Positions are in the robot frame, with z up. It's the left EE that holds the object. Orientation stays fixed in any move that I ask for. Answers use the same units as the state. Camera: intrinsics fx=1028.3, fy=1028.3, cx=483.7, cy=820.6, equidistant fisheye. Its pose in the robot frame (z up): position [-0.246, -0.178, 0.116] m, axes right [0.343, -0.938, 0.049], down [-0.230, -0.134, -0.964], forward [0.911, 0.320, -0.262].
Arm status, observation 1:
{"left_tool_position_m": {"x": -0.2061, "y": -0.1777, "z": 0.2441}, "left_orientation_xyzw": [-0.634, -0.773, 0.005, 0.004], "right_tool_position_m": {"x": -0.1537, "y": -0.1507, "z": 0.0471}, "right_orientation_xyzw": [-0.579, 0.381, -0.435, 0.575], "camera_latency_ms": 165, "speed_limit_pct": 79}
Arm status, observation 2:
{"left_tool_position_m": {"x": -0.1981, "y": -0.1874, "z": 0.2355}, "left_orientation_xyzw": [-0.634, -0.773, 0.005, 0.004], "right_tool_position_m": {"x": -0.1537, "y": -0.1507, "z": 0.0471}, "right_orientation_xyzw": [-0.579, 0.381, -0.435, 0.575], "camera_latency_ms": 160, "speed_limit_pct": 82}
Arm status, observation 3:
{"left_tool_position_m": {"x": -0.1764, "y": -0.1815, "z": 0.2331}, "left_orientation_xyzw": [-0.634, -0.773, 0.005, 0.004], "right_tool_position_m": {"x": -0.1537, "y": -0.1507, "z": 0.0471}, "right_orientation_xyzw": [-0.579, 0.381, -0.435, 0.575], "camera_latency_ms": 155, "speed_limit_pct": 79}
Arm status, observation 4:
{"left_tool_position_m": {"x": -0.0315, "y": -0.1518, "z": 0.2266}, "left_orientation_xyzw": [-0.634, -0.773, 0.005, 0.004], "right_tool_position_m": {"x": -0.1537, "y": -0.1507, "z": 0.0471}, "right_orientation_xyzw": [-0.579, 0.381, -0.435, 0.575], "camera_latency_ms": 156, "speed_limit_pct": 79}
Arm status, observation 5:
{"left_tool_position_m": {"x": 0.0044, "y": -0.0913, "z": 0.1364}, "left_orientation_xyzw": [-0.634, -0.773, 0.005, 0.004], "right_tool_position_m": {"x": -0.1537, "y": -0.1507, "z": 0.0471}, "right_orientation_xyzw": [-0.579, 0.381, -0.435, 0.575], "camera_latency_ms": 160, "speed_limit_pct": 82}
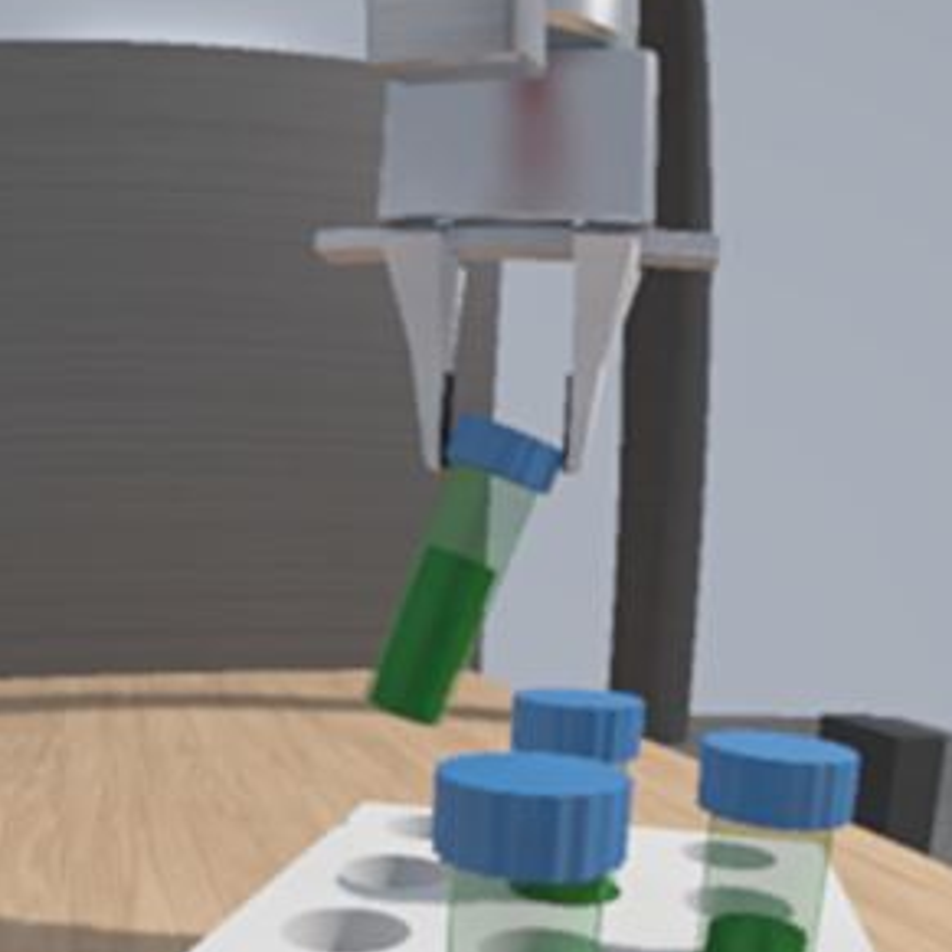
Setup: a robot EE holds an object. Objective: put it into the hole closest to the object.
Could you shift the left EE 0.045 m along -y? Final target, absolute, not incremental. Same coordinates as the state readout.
{"x": 0.0044, "y": -0.1363, "z": 0.1364}

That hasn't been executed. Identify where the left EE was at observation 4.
{"x": -0.0315, "y": -0.1518, "z": 0.2266}
